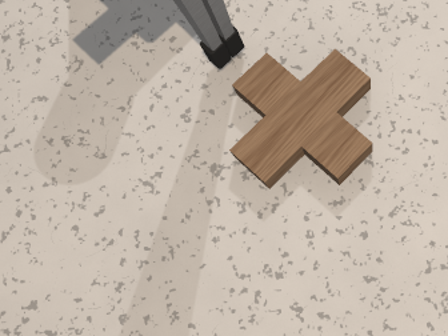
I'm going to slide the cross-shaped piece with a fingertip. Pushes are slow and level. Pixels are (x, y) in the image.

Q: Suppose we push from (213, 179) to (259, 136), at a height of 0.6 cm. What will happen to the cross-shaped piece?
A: It slides, and turns clockwise by about 5° (seen from above).
